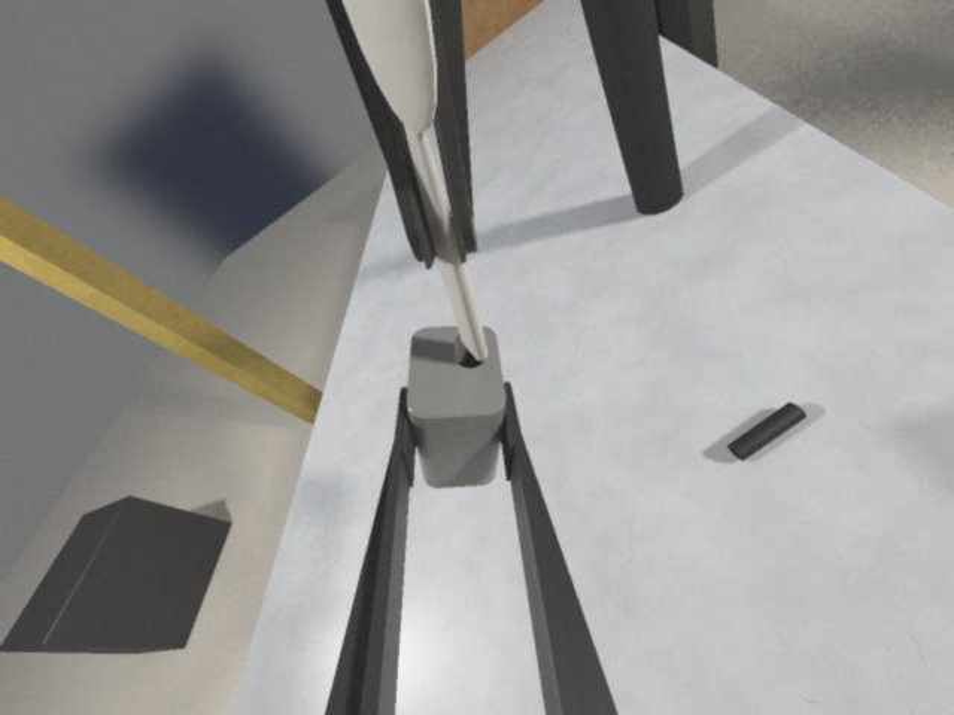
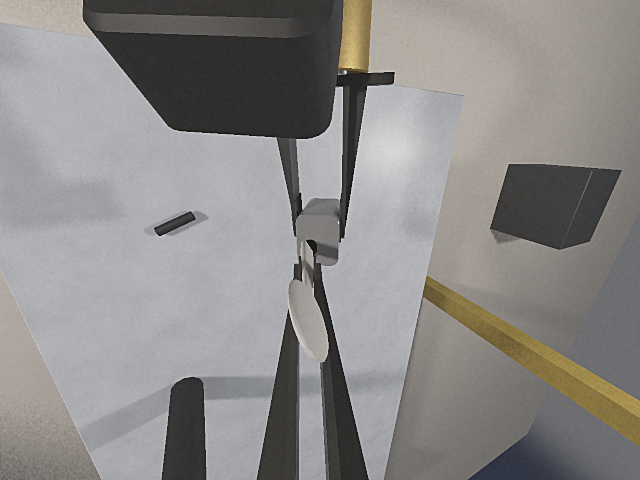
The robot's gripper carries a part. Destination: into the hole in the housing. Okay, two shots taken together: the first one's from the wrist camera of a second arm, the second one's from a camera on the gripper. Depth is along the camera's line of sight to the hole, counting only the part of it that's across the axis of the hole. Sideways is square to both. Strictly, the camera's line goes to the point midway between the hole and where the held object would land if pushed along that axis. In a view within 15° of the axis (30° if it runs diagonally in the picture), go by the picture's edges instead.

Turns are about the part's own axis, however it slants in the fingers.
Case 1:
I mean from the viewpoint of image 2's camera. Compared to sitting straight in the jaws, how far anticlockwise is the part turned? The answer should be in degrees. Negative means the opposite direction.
30
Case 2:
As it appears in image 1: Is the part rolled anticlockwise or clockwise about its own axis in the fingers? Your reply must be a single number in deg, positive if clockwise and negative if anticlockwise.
-30
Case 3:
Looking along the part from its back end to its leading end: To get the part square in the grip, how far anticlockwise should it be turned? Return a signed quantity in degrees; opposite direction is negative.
-30
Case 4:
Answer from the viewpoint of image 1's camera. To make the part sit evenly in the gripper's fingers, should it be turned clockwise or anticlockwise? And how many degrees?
clockwise, 30°
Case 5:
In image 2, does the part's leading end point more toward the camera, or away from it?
away
